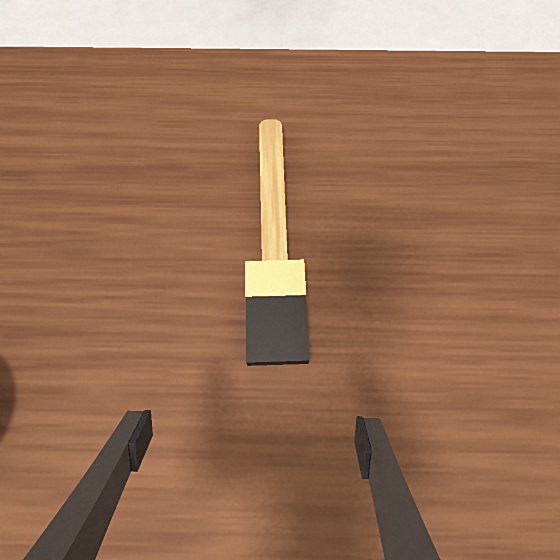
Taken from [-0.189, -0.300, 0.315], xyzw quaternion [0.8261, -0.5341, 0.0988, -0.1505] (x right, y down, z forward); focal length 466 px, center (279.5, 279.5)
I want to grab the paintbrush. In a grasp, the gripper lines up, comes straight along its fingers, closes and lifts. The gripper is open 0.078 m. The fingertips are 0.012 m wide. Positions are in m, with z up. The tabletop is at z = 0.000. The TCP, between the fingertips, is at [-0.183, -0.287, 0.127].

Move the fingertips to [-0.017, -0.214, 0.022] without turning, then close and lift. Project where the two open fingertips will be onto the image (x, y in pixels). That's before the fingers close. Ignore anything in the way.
[215, 174] and [321, 176]

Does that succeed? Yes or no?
No
